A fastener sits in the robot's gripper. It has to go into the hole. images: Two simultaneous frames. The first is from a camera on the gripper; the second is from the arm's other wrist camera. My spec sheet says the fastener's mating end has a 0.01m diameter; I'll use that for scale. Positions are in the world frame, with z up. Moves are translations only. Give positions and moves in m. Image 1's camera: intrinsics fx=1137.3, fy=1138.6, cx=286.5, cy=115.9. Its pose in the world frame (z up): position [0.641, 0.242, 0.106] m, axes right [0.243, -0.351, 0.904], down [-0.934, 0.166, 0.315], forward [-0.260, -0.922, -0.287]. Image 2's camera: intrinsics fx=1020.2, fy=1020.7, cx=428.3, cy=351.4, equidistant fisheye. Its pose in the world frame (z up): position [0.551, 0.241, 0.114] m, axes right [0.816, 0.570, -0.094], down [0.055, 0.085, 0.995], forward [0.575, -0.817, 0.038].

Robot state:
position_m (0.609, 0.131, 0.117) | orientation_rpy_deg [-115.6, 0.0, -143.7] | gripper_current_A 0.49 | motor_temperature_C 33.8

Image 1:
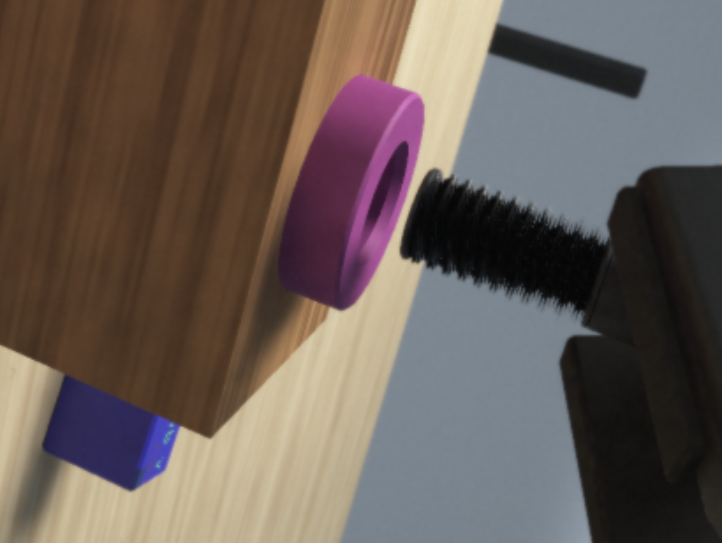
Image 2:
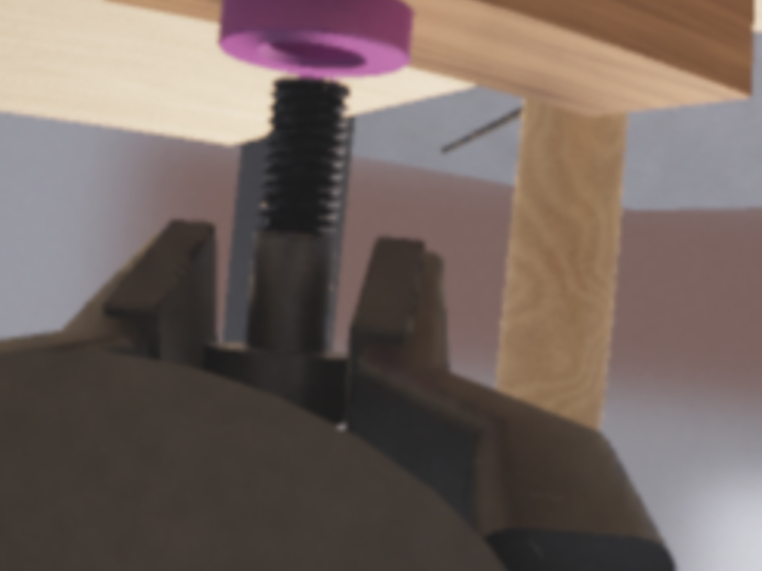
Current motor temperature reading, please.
33.8 C
